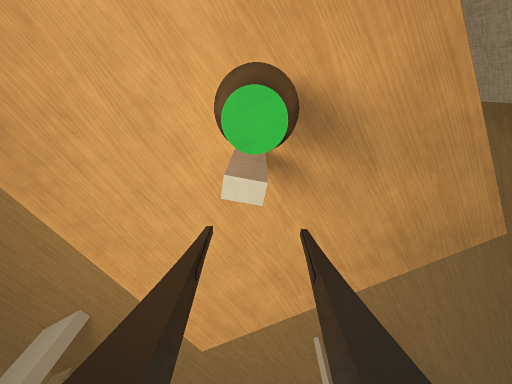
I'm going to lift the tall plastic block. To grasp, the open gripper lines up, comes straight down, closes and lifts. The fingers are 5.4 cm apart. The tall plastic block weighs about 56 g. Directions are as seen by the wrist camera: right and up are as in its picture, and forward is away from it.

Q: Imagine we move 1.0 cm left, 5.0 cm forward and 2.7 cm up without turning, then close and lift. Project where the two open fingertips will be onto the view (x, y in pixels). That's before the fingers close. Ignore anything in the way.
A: [213, 187] and [276, 189]

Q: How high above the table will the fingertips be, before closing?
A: 7.6 cm

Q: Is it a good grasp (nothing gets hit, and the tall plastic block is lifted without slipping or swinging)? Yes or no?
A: Yes
